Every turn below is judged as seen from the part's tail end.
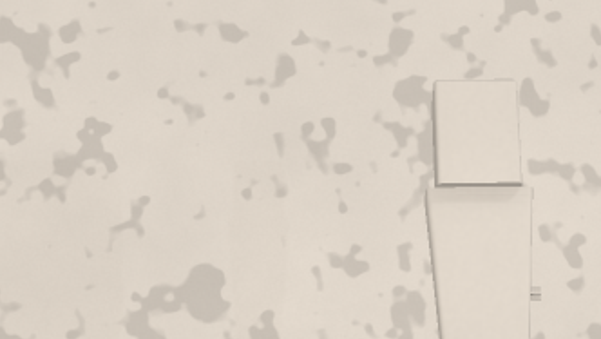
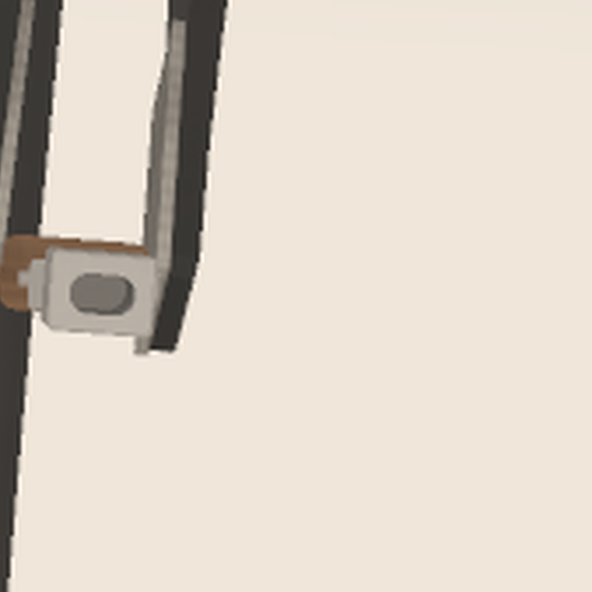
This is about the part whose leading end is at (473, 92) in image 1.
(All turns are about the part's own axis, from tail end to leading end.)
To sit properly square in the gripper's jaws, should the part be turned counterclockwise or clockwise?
Counterclockwise
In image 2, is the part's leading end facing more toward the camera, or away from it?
Toward
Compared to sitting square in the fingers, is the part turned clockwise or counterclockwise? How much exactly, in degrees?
Clockwise, 4°
